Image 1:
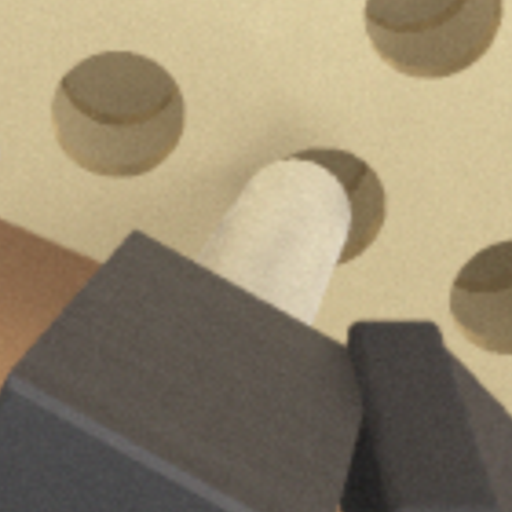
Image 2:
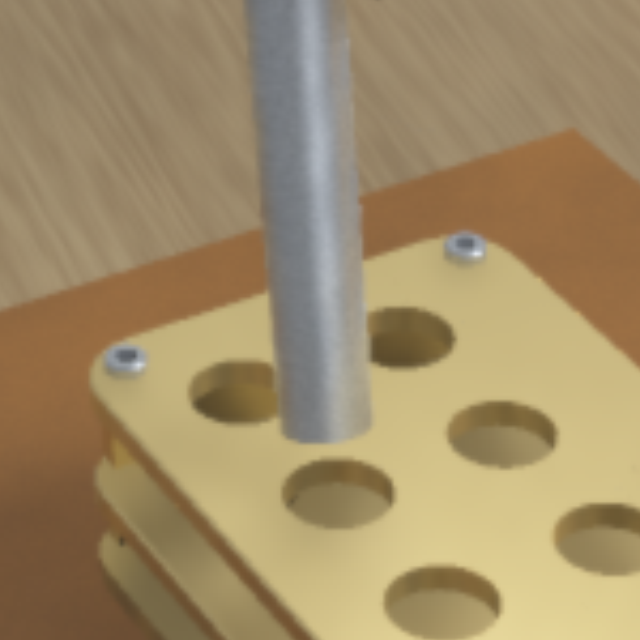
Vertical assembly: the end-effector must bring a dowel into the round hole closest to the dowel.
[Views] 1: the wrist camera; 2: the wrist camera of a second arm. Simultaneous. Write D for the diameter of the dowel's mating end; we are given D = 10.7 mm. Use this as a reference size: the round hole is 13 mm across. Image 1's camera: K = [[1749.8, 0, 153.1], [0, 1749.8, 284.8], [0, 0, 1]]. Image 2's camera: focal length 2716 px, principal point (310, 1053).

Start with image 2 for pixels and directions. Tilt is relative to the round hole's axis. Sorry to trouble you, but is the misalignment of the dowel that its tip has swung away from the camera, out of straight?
No

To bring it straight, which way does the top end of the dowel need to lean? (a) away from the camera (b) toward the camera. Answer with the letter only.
b

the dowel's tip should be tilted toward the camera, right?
no

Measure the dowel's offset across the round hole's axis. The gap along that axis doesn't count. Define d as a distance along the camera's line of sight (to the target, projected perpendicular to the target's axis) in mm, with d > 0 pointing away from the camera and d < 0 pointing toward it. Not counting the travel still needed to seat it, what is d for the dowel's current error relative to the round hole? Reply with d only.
3.6

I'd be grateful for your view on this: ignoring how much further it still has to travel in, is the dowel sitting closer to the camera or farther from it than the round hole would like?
farther

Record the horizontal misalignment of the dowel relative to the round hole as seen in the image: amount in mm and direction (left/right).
1.5 mm left

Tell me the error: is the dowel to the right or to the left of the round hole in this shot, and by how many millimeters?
To the left, 1.5 millimeters

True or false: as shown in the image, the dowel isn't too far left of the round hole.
False

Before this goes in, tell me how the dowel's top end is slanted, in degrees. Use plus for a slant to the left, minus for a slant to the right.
+5°
